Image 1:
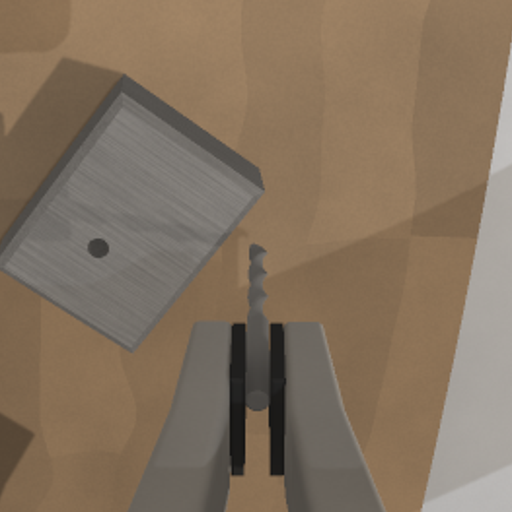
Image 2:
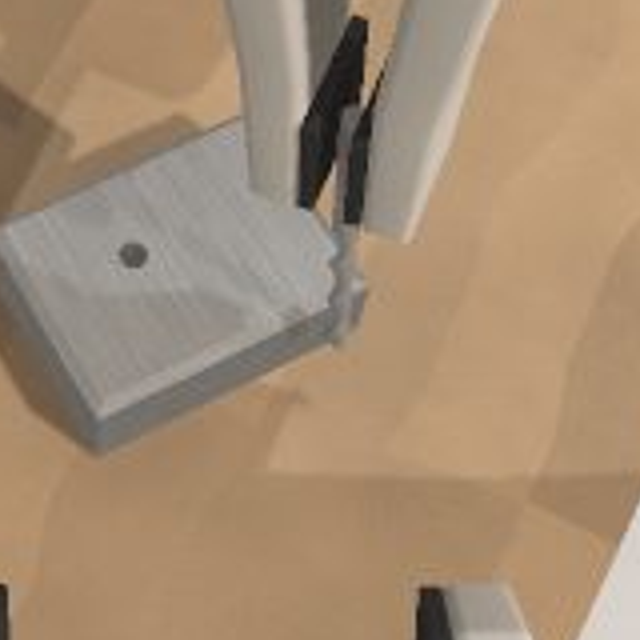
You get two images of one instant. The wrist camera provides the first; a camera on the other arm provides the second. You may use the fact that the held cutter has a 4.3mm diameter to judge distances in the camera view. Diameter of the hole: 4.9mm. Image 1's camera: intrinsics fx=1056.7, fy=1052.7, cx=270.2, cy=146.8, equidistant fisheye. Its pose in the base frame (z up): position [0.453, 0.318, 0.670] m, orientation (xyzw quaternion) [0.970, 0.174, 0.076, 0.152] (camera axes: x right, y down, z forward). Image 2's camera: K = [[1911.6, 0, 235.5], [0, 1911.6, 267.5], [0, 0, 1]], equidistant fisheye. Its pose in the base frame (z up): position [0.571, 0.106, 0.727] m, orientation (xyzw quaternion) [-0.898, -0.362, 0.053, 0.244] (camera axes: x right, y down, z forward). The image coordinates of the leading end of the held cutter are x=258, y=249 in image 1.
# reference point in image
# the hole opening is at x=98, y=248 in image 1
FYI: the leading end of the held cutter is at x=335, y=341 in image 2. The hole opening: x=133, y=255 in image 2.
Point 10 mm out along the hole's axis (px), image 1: x=95, y=267
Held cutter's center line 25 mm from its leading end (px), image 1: x=257, y=300
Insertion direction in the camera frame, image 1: [-0.09, -0.32, 0.94]
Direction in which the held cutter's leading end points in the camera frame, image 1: [-0.01, -0.33, 0.95]
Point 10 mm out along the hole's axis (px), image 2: x=135, y=224
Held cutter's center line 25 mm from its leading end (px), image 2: x=342, y=262
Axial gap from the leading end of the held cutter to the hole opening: 0.3 mm
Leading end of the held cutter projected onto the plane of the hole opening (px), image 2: x=334, y=341
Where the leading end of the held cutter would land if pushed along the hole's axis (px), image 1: x=258, y=248

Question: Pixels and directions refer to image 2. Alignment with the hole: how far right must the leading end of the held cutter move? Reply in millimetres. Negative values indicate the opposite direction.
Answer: -34.8

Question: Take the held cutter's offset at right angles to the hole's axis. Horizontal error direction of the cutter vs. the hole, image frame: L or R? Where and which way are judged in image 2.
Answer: R

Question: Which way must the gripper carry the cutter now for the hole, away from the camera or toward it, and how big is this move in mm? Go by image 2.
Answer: Away from the camera, 9.4 mm.

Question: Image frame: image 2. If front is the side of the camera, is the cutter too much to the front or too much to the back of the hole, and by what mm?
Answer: Too much to the front, 9.4 mm.

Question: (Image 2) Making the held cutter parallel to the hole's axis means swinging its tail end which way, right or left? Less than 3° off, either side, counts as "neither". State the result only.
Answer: Right

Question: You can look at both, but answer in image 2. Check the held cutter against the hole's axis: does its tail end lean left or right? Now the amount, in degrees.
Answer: 5° left
